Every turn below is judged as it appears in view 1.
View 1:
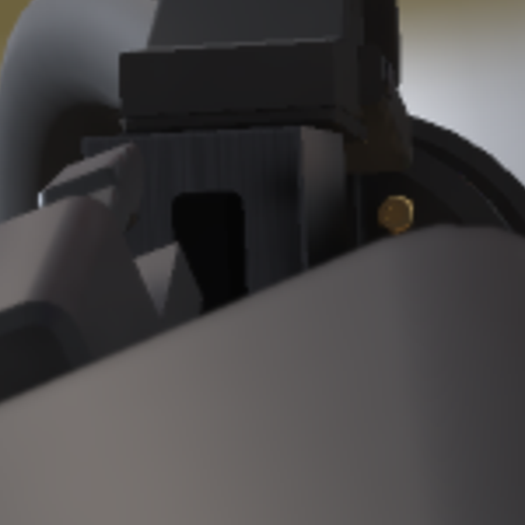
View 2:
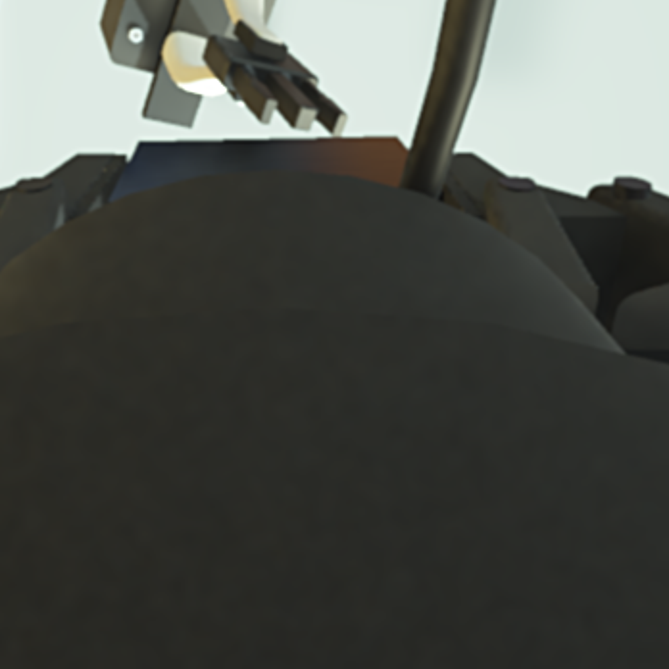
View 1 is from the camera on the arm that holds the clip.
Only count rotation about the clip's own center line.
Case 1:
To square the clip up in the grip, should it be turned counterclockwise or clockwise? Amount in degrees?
Counterclockwise, 3°
